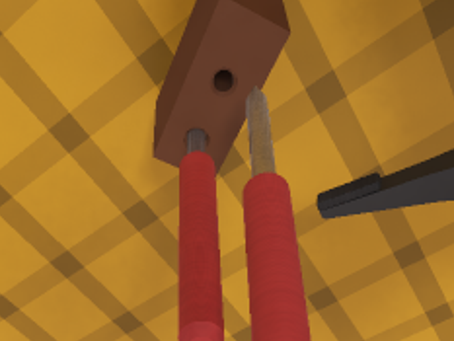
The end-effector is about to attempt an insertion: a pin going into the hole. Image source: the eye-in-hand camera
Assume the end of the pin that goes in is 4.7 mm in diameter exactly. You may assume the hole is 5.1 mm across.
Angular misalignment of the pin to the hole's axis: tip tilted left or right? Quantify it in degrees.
right, 1.2 degrees

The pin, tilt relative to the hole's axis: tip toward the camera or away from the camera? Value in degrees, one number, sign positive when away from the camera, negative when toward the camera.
-1.5

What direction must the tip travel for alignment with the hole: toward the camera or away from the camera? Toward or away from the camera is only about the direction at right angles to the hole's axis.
away

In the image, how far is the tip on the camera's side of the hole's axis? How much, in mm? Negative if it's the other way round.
3.0
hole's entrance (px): [223, 82]
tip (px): [254, 87]
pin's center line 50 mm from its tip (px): [268, 221]
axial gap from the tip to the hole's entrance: 12.4 mm
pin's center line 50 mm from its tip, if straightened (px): [274, 213]
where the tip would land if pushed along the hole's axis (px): [251, 63]
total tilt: 1.9 degrees
